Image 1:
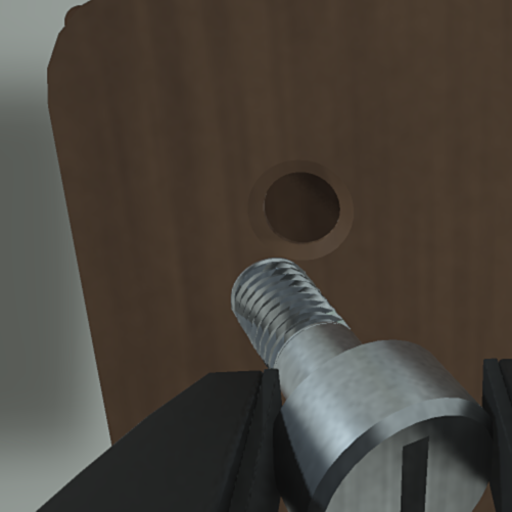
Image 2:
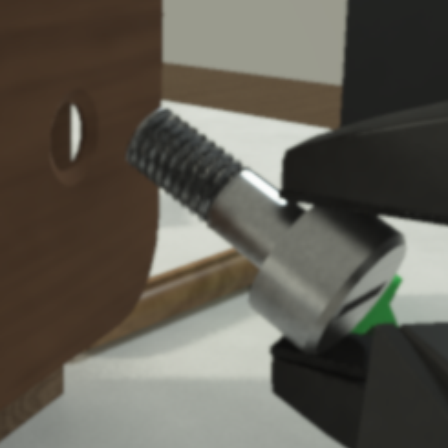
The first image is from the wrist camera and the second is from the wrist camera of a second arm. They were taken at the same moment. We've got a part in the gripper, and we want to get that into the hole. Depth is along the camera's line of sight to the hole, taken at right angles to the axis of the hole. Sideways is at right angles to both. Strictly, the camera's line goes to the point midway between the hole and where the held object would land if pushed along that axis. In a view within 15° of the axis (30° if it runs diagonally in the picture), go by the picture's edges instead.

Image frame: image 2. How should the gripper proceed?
Tilt the part's rear end 28.3° toward the top of the picture and 3.3° to the far side, pivoting on its leading end. Move the part 1.5 mm toward the bottom of the picture and 6.1 mm to the far side. Then slide it straight in.

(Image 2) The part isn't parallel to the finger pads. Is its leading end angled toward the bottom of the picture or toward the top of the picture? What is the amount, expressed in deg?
26.3° up
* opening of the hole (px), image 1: (301, 211)
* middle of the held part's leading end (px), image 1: (268, 290)
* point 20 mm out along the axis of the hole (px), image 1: (283, 261)
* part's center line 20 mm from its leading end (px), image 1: (333, 384)
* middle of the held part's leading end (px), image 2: (148, 135)
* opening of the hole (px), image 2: (74, 137)
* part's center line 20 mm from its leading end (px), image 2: (257, 219)
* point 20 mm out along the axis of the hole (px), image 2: (194, 151)
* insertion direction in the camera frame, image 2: [-0.84, -0.11, 0.53]
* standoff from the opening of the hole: 15.3 mm
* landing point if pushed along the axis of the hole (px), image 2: (55, 125)
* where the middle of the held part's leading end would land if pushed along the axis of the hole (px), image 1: (283, 248)

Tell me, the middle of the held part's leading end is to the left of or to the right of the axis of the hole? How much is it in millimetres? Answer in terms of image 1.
0.5 mm left

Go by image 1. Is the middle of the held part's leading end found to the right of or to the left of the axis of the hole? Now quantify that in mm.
0.5 mm left
